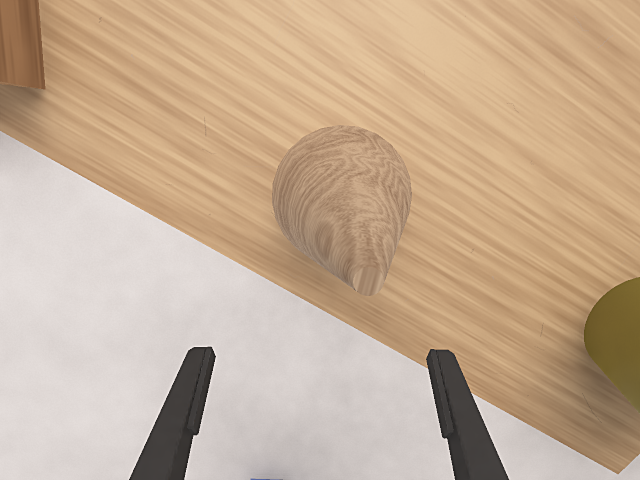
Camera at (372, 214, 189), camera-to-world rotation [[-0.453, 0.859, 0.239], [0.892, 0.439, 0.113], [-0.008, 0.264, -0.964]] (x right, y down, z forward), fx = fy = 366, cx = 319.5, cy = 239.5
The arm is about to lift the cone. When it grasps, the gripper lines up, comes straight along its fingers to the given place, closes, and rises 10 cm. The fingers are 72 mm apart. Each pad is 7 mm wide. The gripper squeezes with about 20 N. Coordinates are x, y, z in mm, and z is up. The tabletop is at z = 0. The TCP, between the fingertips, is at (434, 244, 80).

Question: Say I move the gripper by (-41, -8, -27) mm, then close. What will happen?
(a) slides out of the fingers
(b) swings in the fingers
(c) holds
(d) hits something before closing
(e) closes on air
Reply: c

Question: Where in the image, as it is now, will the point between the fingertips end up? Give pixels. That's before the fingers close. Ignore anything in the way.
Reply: (350, 219)
